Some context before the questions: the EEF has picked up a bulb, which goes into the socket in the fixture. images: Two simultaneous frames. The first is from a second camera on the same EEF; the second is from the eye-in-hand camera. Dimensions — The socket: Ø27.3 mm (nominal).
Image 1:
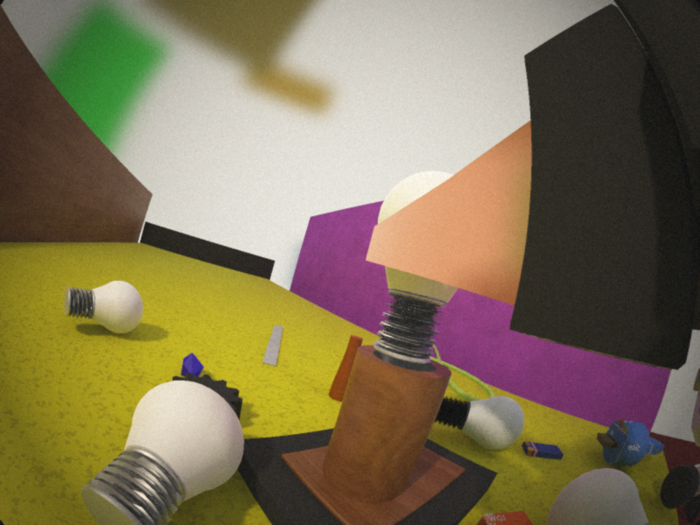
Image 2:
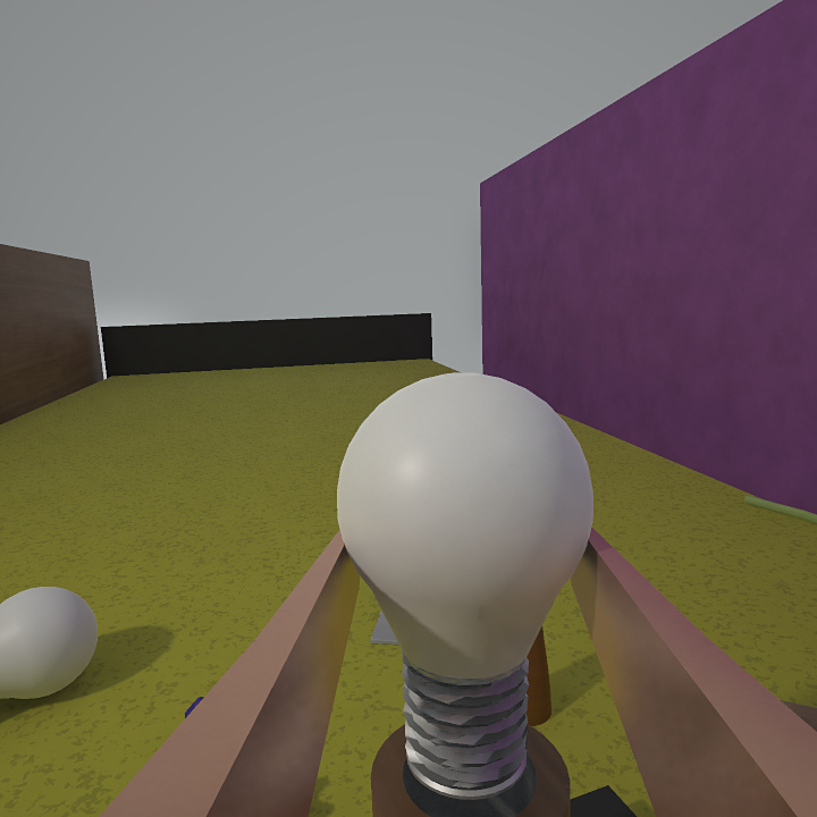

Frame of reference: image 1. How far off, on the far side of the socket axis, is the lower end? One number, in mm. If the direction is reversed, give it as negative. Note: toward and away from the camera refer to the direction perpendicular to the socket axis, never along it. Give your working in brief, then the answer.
Image 1: lower end at [401, 355], socket at [404, 360]
Image 2: lower end at [466, 756], socket at [468, 772]
Let g be the gap along the axis, d the offset away from image 1's camera, and s the offset to the right in image 1
s ≈ -1.9 mm
In image 1 it looks 1.7 mm out along the axis: 0.98 g + 0.22 d = 1.7
In image 2 it looks -0.6 mm across the axis (right is positive): 0.52 d + 0.86 s = -0.6
Solving: g = 1.3 mm, d = 2.0 mm
Answer: 2.0

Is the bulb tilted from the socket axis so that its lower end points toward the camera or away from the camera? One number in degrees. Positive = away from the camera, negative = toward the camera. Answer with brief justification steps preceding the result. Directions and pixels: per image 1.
Lower end at [401, 355]
50 mm back along its center line: [430, 241]
If it were straight, that would be at [431, 240]
The difference has a component of 0.6 px away from the camera
At about 0.53 px/mm, that's 0.6 / 0.53 = 1.1 mm
Its back end leans asin(1.1 / 50) = 1° that way, so its lower end points toward the camera
Answer: -1
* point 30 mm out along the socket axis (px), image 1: [424, 290]
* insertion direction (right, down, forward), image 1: [-0.26, 0.96, -0.08]
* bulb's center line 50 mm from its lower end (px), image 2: [463, 528]
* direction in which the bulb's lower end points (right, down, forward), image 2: [0.03, 0.99, 0.16]
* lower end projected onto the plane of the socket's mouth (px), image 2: [466, 761]
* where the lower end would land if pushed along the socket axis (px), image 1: [400, 357]

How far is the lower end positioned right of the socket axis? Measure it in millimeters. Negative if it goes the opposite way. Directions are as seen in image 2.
-0.5
